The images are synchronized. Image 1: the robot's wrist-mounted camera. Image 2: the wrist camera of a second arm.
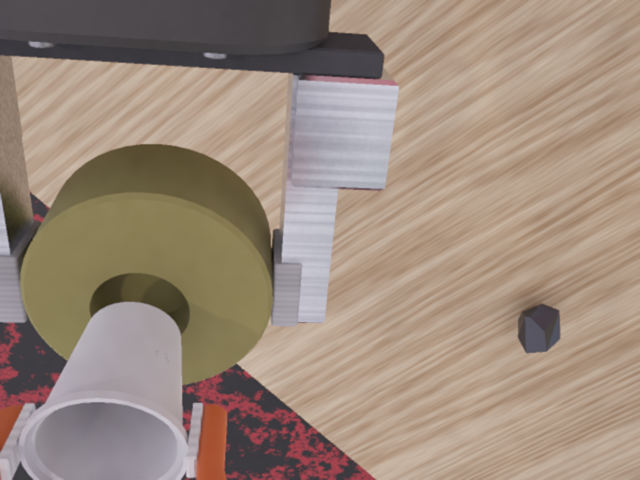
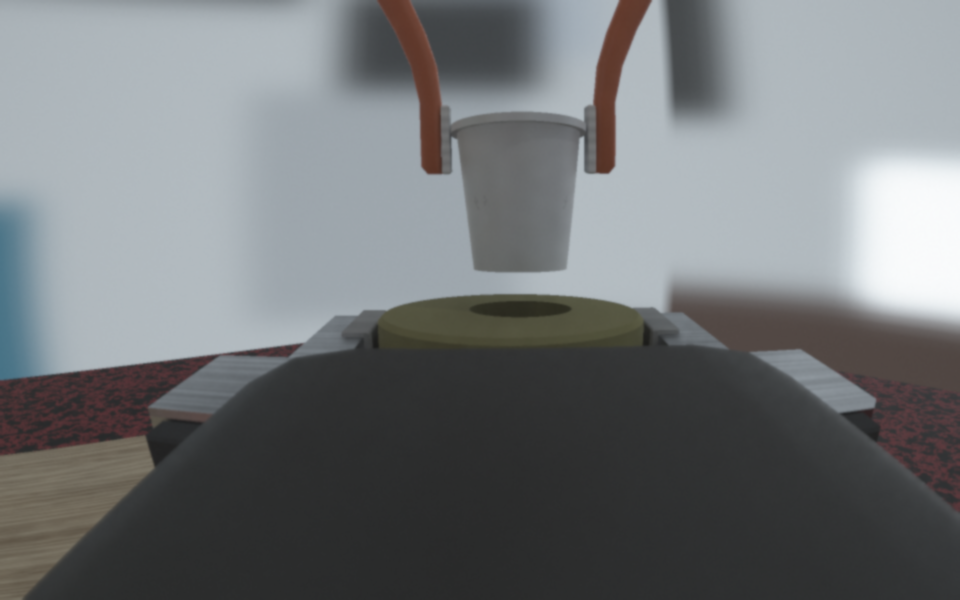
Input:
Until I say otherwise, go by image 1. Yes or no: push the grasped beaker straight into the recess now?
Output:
Yes. It's lined up and straight, so push it straight in.
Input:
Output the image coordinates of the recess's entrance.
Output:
x=140, y=312
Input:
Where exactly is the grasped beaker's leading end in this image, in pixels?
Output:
x=134, y=338
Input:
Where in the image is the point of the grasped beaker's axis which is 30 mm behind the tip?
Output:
x=110, y=434
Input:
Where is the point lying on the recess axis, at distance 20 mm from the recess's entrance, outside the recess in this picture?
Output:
x=127, y=366
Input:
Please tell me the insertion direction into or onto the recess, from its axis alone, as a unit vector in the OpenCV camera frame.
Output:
[-0.08, -0.55, 0.83]
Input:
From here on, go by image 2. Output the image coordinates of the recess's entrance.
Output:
x=520, y=308
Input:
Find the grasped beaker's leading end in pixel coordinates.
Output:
x=520, y=268
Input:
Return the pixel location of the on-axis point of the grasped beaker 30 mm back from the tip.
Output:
x=518, y=147
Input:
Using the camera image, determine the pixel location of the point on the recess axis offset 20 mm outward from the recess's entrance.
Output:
x=519, y=227
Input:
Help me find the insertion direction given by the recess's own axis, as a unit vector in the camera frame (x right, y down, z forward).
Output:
[0.01, 0.99, 0.14]
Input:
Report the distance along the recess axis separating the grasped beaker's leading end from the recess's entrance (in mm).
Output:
10 mm
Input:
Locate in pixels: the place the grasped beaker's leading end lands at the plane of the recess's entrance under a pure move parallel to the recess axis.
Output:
x=520, y=308
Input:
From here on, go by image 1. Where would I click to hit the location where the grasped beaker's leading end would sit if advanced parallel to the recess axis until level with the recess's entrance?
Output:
x=140, y=312
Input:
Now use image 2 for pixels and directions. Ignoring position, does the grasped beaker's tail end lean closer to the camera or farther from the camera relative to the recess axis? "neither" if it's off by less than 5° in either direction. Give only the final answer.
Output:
neither
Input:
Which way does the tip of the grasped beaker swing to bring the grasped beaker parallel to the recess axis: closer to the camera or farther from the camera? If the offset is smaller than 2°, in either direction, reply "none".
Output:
none
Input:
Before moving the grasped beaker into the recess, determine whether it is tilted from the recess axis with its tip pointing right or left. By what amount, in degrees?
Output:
0°
